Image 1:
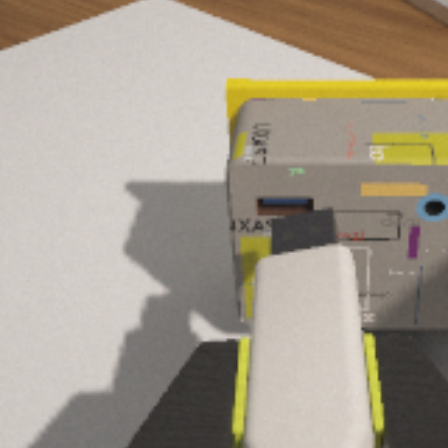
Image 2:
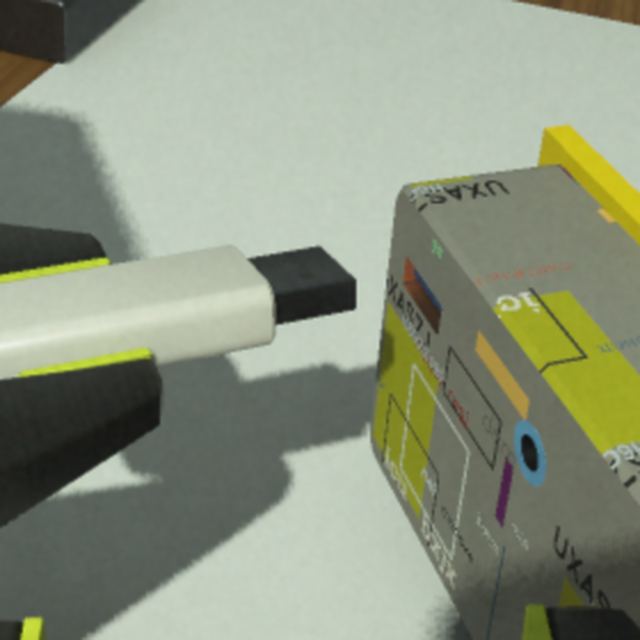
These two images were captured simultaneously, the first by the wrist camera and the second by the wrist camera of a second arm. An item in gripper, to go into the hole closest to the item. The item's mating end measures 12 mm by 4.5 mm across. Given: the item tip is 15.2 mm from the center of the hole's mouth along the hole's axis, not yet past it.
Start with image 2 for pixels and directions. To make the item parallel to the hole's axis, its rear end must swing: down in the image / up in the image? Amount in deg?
Up, 2 degrees

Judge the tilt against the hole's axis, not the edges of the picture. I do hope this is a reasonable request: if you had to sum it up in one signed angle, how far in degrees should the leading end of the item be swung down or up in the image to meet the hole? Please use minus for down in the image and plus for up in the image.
-2°

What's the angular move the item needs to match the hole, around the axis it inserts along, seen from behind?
12 degrees clockwise

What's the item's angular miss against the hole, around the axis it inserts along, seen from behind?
12 degrees counterclockwise

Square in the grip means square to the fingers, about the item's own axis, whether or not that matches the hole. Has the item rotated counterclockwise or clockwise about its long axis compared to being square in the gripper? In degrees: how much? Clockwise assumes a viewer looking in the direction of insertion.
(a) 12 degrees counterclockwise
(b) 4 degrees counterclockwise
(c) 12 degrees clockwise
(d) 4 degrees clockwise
a

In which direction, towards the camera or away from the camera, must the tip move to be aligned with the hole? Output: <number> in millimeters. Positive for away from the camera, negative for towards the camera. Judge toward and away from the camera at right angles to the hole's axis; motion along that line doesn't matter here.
9.6

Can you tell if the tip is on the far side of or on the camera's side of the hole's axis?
Camera's side

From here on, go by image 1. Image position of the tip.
(304, 220)

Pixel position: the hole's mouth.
(285, 206)

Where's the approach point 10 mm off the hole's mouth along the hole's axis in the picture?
(282, 238)

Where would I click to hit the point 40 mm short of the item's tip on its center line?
(308, 412)

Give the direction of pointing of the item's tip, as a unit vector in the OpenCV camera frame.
[-0.02, -0.50, 0.87]

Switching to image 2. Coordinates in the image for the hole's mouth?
(421, 295)

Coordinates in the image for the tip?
(338, 276)

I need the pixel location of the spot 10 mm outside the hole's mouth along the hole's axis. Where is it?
(356, 305)

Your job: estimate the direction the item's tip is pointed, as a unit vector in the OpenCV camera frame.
[0.93, -0.13, 0.35]

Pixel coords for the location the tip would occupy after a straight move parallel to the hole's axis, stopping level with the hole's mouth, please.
(443, 260)

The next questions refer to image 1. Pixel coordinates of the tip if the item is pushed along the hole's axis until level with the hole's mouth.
(306, 172)
